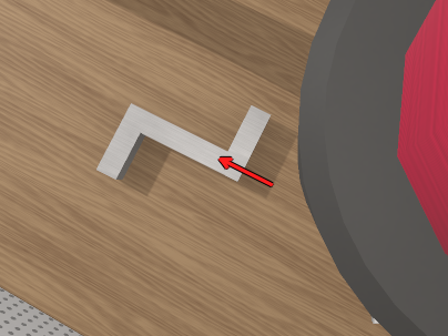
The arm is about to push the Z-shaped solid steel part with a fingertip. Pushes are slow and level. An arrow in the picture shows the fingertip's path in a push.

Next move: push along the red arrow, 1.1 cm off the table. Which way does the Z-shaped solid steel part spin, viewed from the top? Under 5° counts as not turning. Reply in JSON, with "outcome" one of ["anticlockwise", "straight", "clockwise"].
{"outcome": "straight"}
